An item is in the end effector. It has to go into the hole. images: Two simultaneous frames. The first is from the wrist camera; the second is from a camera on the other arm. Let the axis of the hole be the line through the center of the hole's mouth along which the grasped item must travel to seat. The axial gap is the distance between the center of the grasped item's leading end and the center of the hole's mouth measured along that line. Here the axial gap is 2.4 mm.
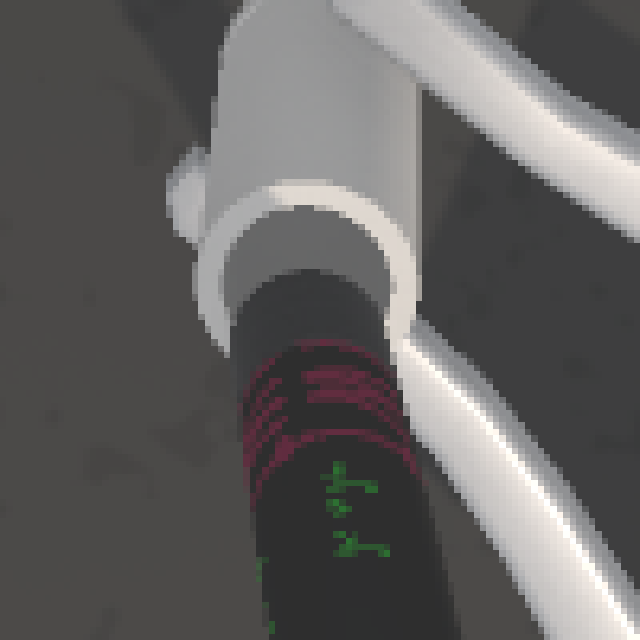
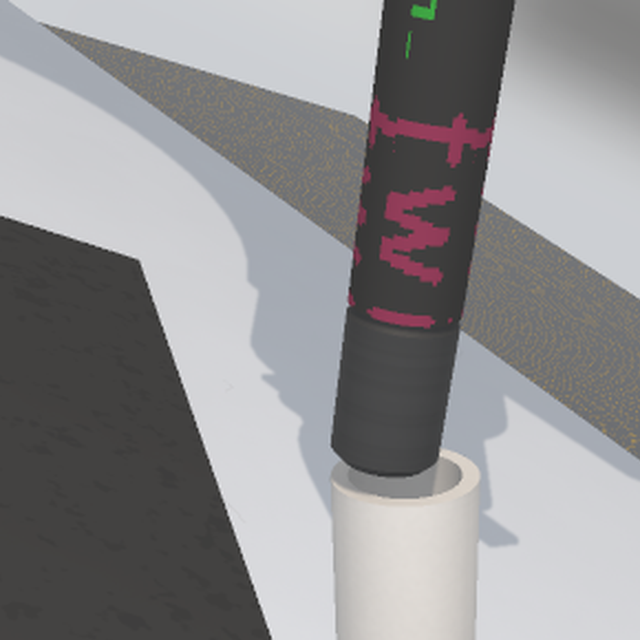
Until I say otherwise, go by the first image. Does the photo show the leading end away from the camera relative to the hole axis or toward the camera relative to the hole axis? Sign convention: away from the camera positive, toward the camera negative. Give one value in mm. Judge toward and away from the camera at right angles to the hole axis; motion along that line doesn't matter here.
2.7
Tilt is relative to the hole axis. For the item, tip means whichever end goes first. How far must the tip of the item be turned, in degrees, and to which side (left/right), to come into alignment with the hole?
5 degrees, right
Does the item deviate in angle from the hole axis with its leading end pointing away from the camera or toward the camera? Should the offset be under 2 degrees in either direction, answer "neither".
Away
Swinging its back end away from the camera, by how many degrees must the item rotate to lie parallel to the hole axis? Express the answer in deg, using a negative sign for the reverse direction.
7
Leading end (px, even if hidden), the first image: [307, 341]
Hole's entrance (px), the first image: [306, 286]
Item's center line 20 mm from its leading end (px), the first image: [328, 451]
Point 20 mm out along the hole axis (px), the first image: [298, 425]
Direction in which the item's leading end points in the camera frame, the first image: [-0.13, -0.51, 0.85]
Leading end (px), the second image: [383, 458]
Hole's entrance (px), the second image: [405, 474]
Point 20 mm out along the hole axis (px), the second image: [404, 269]
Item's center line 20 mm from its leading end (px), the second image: [413, 249]
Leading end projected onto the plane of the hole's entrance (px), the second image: [383, 482]
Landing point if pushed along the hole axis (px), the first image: [308, 325]
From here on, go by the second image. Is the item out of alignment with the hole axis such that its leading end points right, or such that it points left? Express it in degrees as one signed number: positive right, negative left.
-8
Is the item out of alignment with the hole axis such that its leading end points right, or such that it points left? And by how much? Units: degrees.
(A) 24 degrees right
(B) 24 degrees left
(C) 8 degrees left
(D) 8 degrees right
C
